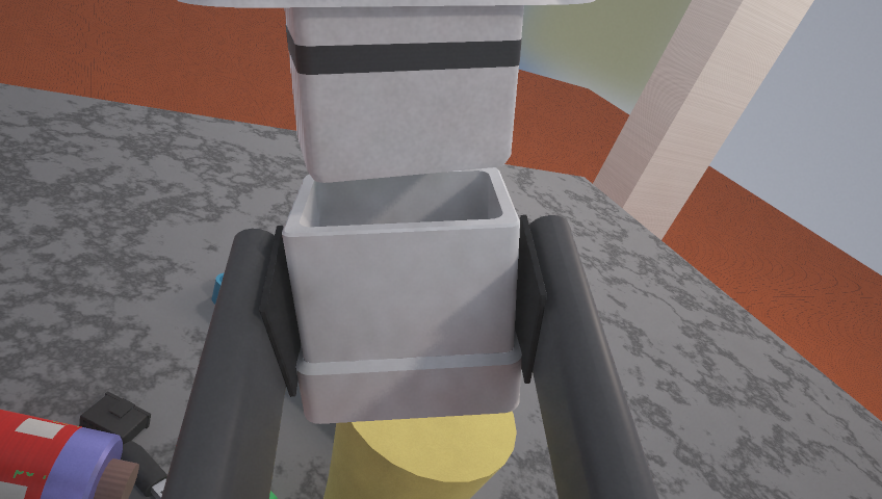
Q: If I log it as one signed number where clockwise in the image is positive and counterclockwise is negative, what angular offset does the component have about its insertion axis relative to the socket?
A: -14°
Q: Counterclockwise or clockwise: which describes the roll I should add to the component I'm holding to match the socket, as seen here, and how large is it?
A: Clockwise, 14°.
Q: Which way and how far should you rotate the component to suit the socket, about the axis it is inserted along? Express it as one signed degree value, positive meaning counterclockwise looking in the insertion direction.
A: -14°
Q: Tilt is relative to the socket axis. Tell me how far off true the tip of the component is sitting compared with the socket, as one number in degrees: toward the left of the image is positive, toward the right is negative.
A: 3°
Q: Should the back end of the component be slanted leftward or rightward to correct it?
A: It should be slanted leftward.
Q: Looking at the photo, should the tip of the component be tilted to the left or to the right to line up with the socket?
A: To the right.
